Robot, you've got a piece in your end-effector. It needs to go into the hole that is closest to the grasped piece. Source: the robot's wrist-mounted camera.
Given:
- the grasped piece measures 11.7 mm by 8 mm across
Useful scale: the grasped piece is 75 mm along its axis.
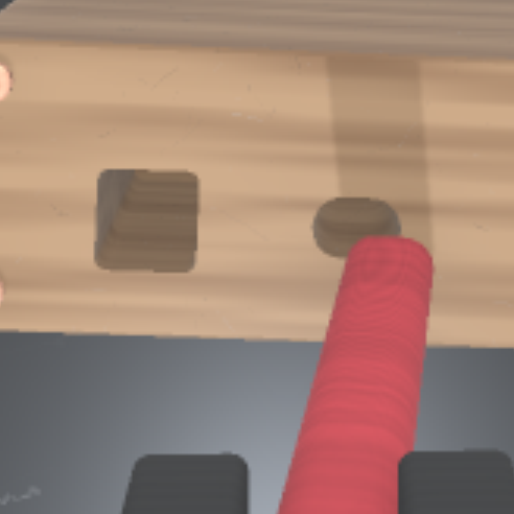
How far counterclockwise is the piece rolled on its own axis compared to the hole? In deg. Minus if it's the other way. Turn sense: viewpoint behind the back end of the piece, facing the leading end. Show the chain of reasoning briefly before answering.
Across its leading end, its midline runs from (347, 262) to (433, 267)
Matched to the hole, that would run from (347, 260) to (433, 269)
So it's rolled about 3° counterclockwise
Final answer: +3
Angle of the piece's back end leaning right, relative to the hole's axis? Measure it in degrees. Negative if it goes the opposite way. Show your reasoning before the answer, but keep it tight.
Leading end at (390, 265)
30 mm back along its center line: (366, 389)
If it were straight, that would be at (405, 380)
The difference has a component of 39.8 px left
At about 9.19 px/mm, that's 39.8 / 9.19 = 4.3 mm
Its back end leans asin(4.3 / 30) = 8° that way, so its leading end points right
Final answer: -8
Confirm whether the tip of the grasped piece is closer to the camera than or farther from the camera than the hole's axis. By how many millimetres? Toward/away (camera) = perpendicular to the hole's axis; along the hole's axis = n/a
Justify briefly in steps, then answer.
Leading end at (390, 265), hole at (356, 228)
Gap along the axis ≈ 0.9 mm
Pushed straight in, it lands at (389, 262)
Its miss has a component of 37.1 px farther from the camera
Scale that way ≈ 7.43 px/mm
Offset = 37.1 / 7.43 = 5.0 mm
Final answer: farther, 5.0 mm
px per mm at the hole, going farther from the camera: 7.4
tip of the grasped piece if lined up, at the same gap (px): (356, 231)
